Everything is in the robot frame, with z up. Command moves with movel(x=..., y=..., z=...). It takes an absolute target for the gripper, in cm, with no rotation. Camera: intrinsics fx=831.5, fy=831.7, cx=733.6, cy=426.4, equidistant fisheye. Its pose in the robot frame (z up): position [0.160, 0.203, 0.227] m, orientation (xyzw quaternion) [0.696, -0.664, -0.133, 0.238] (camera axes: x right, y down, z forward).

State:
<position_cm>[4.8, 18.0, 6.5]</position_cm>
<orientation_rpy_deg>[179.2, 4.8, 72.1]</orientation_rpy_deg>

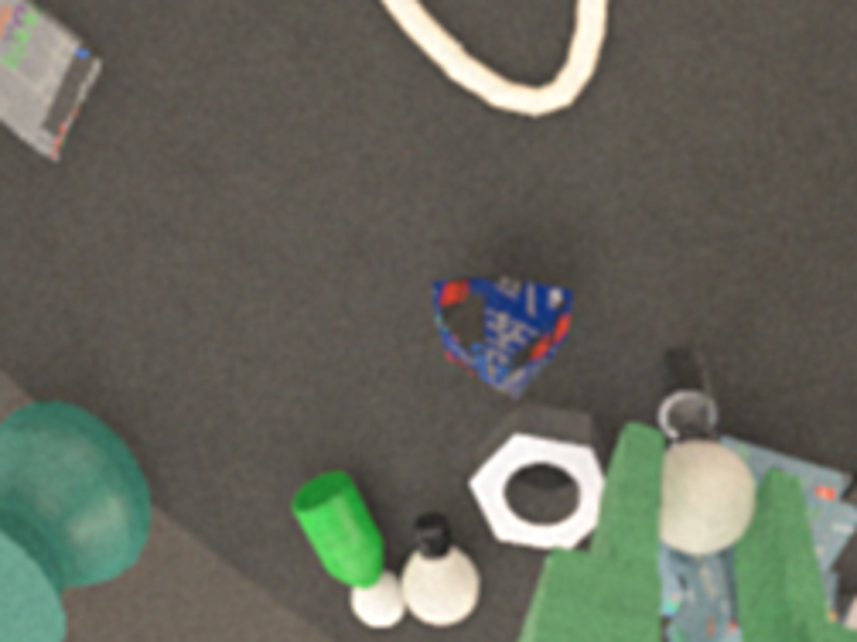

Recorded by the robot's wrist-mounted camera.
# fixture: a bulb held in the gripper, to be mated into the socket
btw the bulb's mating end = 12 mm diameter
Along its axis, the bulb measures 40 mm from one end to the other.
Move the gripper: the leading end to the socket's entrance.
movel(x=4.8, y=18.2, z=5.3)
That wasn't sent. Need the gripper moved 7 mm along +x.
movel(x=5.5, y=18.0, z=6.5)
